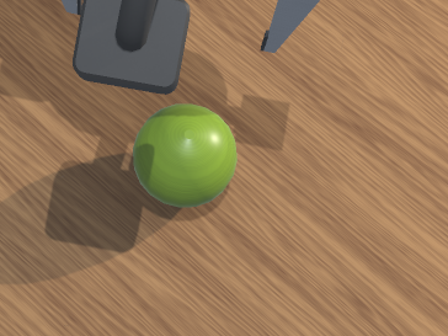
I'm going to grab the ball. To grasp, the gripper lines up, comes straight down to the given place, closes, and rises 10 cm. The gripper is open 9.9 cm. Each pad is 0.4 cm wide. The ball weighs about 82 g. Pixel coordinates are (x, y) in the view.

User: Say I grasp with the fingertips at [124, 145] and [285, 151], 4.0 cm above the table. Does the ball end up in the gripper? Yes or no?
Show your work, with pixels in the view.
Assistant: Way in: clear.
The fingers overlap it by 2.4 cm from their tips.
Width at the pads: 6.1 cm
Once gripped, the pads press on it about 10° from head-on.
Weight: about 82 g
Center of mass: [184, 155], 0.2 cm horizontally from the middle of where it's gripped
The pads can hold that.
Answer: Yes
